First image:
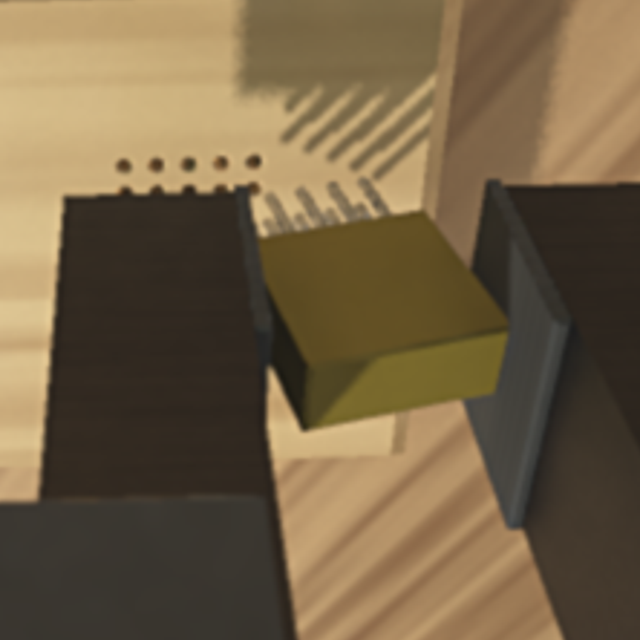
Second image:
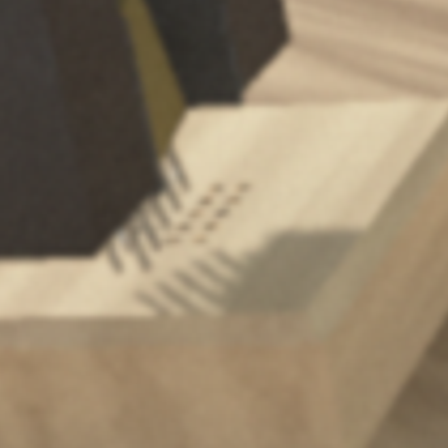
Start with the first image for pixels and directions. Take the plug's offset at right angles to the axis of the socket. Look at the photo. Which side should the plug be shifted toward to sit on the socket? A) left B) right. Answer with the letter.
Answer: A
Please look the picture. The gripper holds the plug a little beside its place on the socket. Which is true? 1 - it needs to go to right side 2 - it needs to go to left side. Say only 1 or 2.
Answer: 2
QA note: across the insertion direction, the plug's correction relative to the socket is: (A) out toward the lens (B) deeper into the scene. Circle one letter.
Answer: A
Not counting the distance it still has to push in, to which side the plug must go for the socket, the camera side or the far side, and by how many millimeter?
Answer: To the camera side, 2.3 mm.
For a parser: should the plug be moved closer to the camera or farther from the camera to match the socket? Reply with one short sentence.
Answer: It should be moved closer to the camera.
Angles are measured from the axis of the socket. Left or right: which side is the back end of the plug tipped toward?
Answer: Right
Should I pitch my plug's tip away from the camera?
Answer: Yes.
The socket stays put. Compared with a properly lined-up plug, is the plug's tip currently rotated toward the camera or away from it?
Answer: The tip is rotated 5° toward the camera.
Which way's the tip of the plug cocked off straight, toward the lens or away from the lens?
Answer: Toward
